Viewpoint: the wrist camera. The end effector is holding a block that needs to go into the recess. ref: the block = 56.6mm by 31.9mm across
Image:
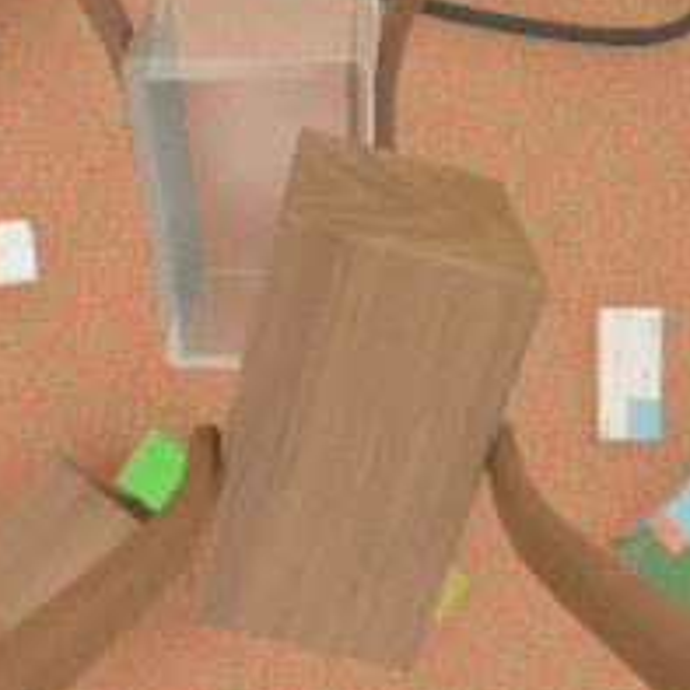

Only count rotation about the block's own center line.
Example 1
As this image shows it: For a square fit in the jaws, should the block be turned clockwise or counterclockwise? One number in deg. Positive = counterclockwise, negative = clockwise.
+16
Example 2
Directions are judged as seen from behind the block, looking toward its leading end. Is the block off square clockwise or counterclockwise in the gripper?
clockwise
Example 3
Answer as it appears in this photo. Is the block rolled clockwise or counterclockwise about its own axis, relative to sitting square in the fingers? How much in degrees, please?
clockwise, 16°
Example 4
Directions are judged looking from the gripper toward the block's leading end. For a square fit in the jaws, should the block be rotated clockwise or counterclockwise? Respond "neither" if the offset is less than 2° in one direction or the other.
counterclockwise
